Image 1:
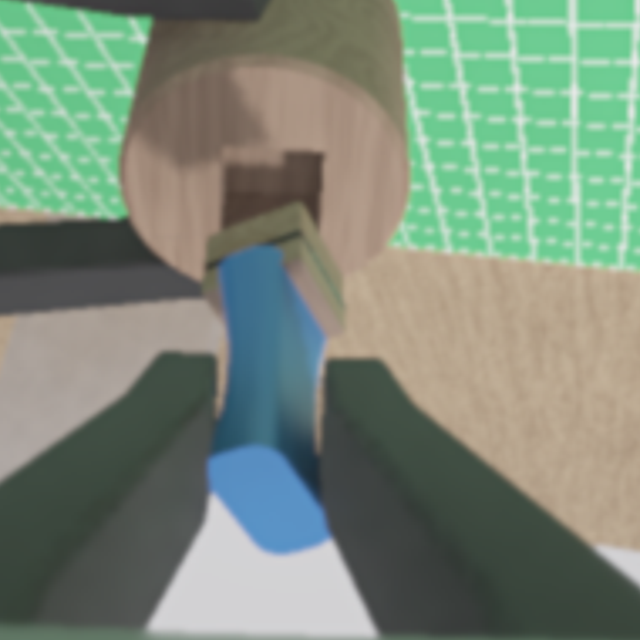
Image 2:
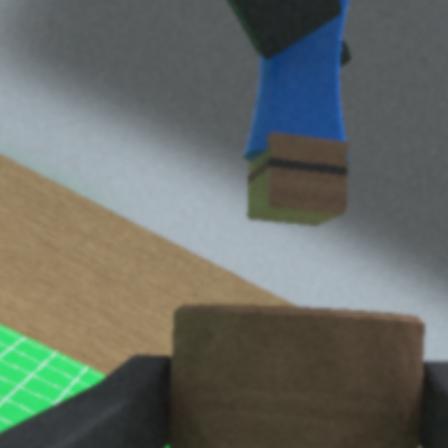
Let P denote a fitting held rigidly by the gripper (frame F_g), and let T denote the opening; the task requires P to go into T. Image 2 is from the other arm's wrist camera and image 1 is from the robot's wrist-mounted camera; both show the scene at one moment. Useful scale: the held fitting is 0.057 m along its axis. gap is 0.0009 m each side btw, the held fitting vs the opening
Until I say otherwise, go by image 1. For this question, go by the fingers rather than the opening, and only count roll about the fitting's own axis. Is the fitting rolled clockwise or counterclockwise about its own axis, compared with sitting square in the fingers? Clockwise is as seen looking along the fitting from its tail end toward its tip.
counterclockwise
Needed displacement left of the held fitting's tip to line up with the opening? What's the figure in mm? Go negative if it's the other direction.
+1.9
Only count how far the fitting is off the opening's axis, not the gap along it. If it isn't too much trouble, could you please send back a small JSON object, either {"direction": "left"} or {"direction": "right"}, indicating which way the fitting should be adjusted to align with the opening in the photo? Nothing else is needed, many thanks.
{"direction": "left"}
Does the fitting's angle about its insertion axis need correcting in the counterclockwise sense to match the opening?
No.
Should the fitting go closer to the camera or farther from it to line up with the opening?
Farther
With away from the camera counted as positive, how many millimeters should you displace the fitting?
3.0 mm
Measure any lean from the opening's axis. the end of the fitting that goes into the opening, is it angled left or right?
left
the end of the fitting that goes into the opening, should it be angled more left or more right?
right
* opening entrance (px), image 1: (270, 192)
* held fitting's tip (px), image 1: (276, 253)
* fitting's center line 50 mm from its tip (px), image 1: (269, 467)
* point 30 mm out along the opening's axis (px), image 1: (261, 296)
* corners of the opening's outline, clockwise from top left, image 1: (217, 146), (324, 151), (320, 235), (219, 231)
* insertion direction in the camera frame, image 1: [0.04, -0.72, 0.70]
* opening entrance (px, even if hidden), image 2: (301, 312)
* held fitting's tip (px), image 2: (295, 217)
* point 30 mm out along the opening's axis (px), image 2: (308, 179)
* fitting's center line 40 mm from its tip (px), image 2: (300, 43)
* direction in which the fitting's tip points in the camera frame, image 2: [-0.03, 1.00, -0.01]
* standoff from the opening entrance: 21.8 mm
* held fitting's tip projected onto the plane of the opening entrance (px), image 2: (290, 312)
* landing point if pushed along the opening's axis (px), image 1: (281, 180)
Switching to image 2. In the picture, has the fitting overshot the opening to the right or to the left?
It has overshot to the left.
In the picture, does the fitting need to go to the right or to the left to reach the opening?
It needs to go to the right.
